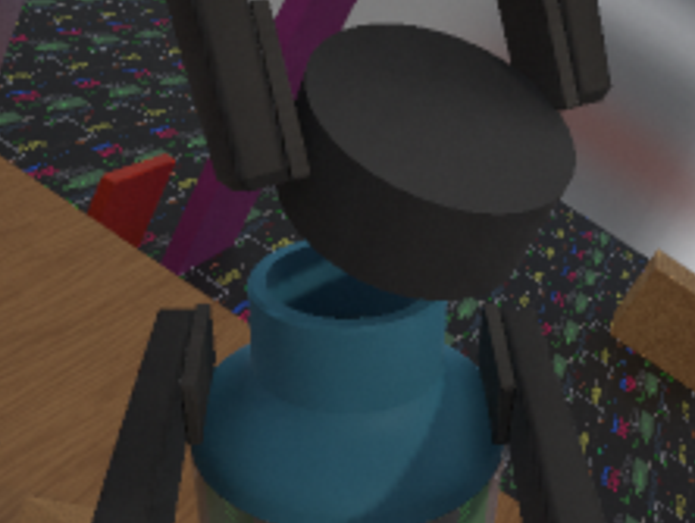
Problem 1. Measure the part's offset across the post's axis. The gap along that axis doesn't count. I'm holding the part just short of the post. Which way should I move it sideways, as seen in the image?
Left.
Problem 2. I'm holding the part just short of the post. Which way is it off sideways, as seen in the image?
Right.
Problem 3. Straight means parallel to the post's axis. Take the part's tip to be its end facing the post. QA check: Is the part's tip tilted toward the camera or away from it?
The tip is tilted 19° away from the camera.
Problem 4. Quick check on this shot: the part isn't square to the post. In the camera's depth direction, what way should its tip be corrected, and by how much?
Toward the camera, 19°
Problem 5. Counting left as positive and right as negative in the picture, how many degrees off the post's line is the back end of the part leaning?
-17°
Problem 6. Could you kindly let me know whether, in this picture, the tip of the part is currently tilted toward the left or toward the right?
The tip is tilted toward the left.
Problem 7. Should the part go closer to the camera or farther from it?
Farther
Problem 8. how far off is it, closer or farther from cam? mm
closer, 6.5 mm
